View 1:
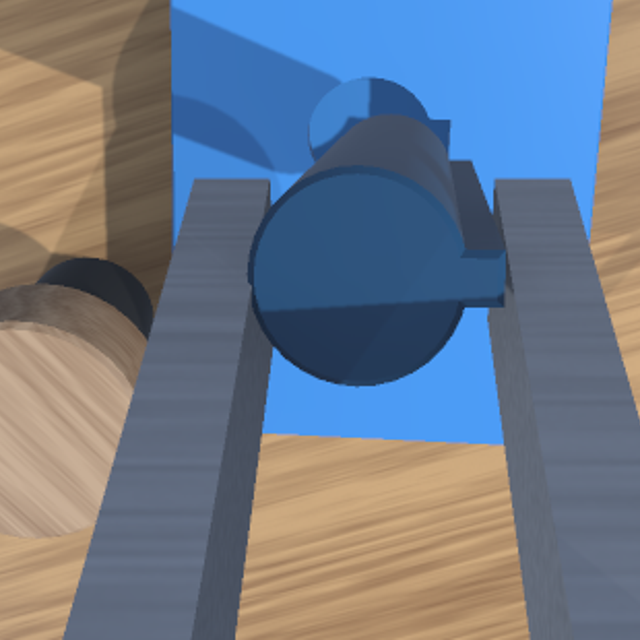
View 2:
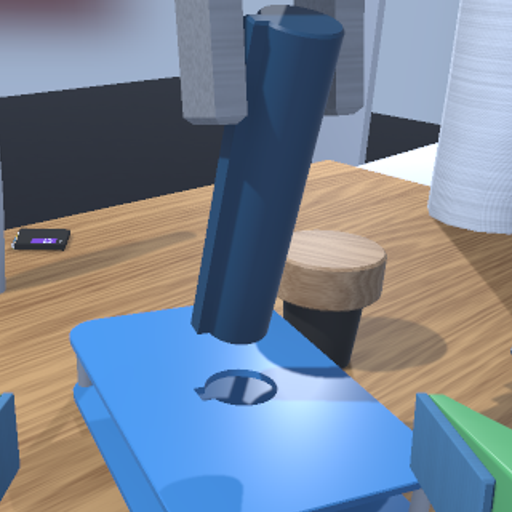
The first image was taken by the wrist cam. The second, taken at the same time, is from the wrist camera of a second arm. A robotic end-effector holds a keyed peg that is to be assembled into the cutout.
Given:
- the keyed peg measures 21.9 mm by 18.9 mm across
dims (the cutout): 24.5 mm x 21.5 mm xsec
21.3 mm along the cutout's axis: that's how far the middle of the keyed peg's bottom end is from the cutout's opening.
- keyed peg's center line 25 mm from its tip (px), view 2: (251, 248)
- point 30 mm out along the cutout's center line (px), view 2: (246, 292)

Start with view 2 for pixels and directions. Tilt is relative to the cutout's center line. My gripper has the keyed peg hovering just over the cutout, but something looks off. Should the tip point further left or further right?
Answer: Further right.

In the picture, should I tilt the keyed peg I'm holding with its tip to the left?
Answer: No
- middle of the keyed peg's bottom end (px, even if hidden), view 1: (390, 174)

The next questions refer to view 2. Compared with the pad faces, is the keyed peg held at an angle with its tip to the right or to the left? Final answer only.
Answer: left
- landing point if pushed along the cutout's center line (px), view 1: (391, 132)
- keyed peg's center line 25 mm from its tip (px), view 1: (383, 194)
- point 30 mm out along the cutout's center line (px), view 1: (364, 200)
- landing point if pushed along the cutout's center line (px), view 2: (231, 390)
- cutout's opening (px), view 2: (241, 386)
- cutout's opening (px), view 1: (370, 137)

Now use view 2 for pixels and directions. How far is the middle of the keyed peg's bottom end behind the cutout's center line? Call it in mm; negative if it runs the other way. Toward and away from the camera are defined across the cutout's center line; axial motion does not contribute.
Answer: -3

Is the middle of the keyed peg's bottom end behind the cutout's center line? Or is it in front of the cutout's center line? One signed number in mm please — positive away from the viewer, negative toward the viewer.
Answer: -3

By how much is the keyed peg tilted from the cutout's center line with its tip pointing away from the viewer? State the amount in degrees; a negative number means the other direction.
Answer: 12

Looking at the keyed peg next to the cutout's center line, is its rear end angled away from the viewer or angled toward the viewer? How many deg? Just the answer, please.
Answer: 12° toward
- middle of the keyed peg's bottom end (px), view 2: (234, 324)

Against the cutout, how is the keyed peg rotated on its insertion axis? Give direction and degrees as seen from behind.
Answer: Anticlockwise 2°
